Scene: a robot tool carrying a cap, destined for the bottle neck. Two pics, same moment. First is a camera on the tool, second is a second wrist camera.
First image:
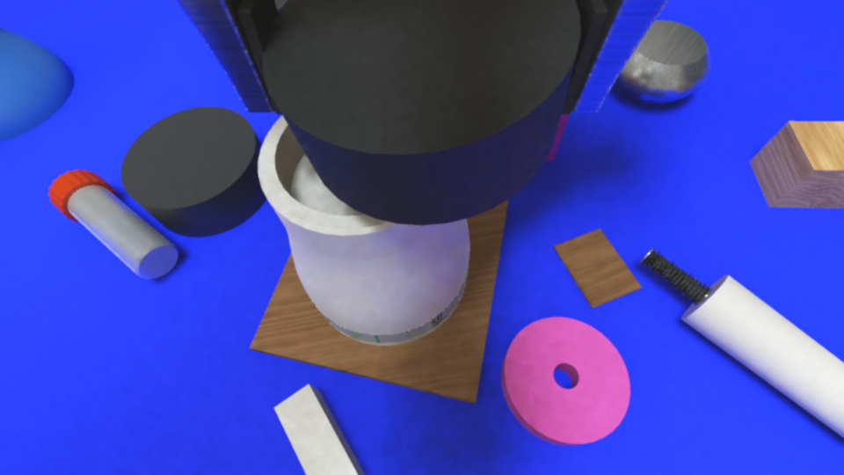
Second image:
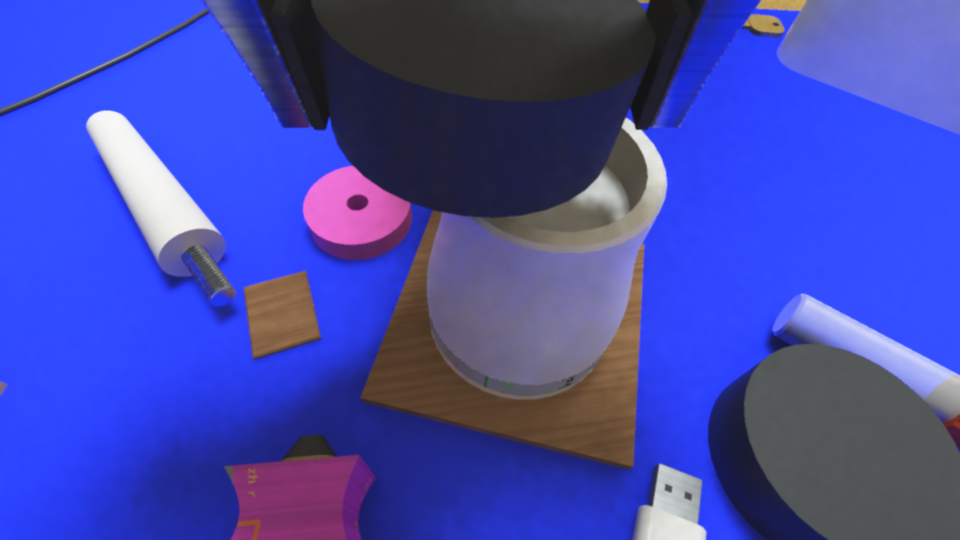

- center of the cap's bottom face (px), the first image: [428, 116]
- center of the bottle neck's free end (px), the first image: [356, 146]
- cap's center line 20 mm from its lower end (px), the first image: [416, 35]
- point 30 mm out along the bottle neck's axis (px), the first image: [325, 30]
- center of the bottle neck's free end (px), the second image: [554, 159]
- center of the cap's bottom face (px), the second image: [474, 116]
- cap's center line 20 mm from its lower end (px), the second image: [487, 11]
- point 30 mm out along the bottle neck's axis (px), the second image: [587, 19]
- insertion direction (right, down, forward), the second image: [-0.04, 0.55, 0.83]
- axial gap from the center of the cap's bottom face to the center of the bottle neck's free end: 9.6 mm
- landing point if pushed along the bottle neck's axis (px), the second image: [472, 154]
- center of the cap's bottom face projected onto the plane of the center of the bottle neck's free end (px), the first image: [429, 146]

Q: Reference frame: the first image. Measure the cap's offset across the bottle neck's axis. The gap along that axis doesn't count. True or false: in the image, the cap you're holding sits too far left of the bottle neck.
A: False

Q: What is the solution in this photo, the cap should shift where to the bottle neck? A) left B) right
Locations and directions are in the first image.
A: A

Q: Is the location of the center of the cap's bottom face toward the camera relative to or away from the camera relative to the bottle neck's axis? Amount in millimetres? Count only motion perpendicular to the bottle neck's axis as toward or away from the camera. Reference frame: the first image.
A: toward, 3.3 mm

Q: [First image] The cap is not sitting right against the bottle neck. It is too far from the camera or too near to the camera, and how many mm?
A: Too near to the camera, by 3.3 mm.

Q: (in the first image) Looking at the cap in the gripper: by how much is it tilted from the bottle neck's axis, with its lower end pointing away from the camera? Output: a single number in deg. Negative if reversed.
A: 2.5

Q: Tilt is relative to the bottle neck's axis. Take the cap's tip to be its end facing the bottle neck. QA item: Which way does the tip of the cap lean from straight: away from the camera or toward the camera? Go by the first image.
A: The tip leans 2.5° away from the camera.
